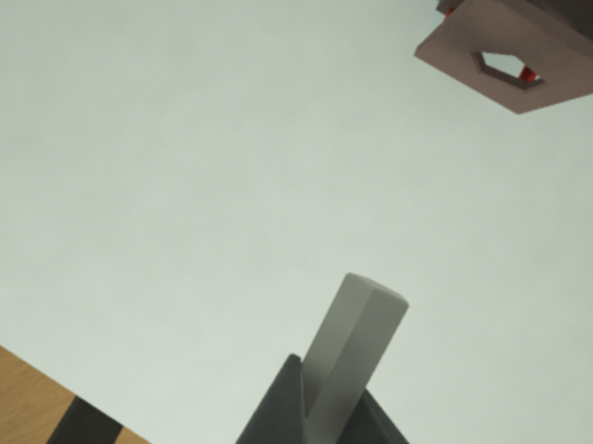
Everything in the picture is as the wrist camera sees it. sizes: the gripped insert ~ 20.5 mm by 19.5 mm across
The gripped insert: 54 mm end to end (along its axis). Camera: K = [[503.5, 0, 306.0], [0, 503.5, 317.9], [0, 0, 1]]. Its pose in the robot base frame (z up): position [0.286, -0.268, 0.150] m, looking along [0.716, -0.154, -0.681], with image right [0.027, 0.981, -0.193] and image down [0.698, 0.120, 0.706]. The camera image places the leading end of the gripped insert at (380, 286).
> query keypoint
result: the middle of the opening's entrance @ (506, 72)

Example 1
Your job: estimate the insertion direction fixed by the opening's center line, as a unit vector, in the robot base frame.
[-0.75, 0.35, -0.56]
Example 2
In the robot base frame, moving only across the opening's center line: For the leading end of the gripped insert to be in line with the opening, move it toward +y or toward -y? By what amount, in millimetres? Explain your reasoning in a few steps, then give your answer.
Move to the right ≈ 3.6 mm, along [0.26, 0.94, 0.23]
Move further from the camera ≈ 5.0 mm, along [0.61, 0.03, -0.79]
y: 3.6 × 0.94 + 5.0 × 0.03 = 3.5 mm
Final answer: +y, 3.5 mm
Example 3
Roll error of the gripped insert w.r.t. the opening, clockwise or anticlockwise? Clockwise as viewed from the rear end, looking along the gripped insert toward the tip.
anticlockwise
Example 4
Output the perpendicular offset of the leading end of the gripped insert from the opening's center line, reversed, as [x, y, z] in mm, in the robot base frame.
[4.0, 3.5, -3.1]
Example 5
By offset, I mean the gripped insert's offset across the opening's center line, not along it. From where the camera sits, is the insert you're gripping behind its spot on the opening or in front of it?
In front
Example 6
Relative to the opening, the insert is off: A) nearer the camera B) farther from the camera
A
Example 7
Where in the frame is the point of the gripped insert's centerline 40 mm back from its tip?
(321, 401)
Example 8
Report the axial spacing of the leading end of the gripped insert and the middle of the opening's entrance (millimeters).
67.3 mm
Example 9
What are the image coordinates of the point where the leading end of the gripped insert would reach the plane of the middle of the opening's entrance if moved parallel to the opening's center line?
(497, 61)
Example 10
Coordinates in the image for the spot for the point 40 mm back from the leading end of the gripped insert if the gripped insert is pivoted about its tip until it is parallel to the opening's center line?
(321, 401)
